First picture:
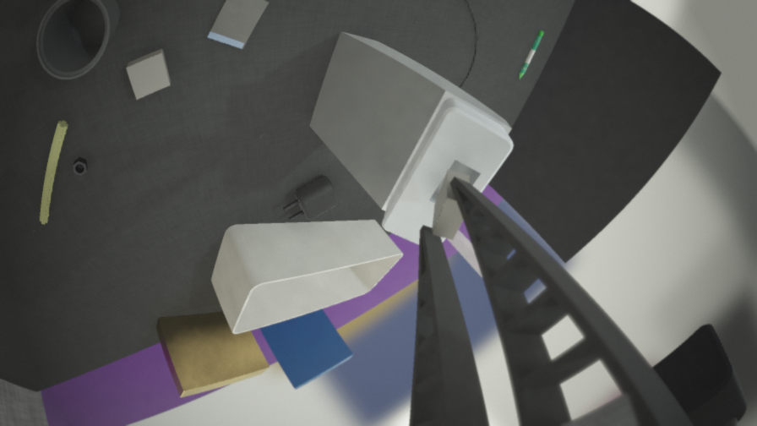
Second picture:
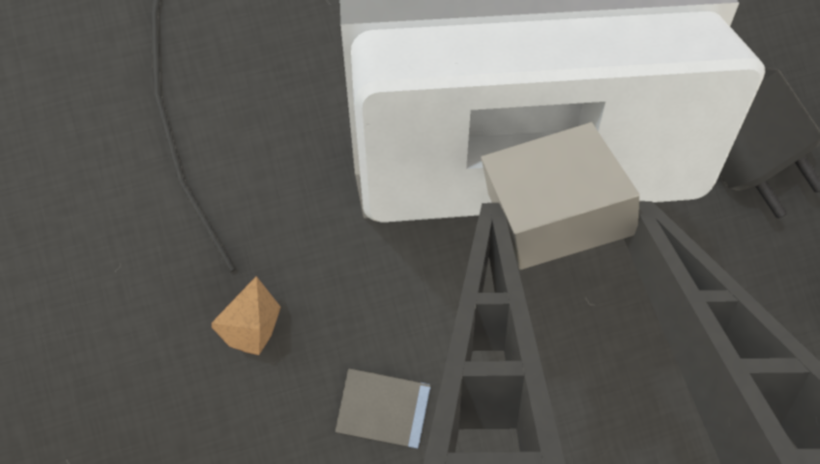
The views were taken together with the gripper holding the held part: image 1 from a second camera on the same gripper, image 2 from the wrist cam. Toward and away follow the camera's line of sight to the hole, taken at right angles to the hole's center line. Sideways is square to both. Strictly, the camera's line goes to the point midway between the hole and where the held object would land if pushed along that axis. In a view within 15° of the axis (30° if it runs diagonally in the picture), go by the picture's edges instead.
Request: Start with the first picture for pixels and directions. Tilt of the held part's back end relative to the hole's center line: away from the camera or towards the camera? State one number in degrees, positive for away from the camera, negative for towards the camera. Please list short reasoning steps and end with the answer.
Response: If it were straight, the held part would be seen about 32° from end-on
It's seen about 37° from end-on
Its back end leans 37 - 32 = 5° away from the camera, so its leading end points towards the camera
So: 5
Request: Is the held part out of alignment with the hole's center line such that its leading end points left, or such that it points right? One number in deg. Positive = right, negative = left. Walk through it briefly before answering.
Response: Leading end at (451, 190)
20 mm back along its center line: (450, 220)
If it were straight, that would be at (452, 216)
The difference has a component of 2.5 px left
At about 2.45 px/mm, that's 2.5 / 2.45 = 1.0 mm
Its back end leans asin(1.0 / 20) = 3° that way, so its leading end points right
So: 3
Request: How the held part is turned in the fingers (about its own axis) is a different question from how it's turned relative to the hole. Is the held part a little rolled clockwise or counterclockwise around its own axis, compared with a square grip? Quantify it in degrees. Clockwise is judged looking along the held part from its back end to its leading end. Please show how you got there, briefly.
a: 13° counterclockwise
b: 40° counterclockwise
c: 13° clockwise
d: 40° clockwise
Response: Across its leading end, its midline runs from (440, 187) to (461, 193)
Square in the fingers, that would run from (441, 185) to (460, 195)
So it's rolled about 13° counterclockwise
So: a
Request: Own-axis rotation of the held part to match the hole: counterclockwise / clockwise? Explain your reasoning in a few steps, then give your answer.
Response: Across its leading end, its midline runs from (440, 187) to (461, 193)
Matched to the hole, that would run from (441, 185) to (460, 195)
So it's rolled about 13° counterclockwise
So: Clockwise
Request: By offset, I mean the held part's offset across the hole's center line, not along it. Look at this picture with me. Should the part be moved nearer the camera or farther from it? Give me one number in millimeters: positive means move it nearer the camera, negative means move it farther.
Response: -1.0 mm
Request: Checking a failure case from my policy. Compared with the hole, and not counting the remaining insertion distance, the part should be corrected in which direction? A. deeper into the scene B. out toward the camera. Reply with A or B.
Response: A
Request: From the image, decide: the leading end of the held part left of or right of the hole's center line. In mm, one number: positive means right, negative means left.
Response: -1.6
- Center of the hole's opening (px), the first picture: (454, 187)
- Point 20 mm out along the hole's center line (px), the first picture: (456, 212)
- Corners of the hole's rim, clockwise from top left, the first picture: (455, 159), (481, 173), (453, 212), (428, 200)
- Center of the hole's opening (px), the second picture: (533, 136)
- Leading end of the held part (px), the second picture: (537, 158)
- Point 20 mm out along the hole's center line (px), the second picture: (560, 208)
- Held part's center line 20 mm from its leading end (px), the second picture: (577, 232)
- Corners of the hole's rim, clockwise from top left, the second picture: (470, 109), (606, 101), (590, 160), (466, 168)
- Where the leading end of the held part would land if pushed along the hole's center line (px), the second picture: (532, 144)
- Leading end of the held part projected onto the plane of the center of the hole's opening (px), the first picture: (450, 185)
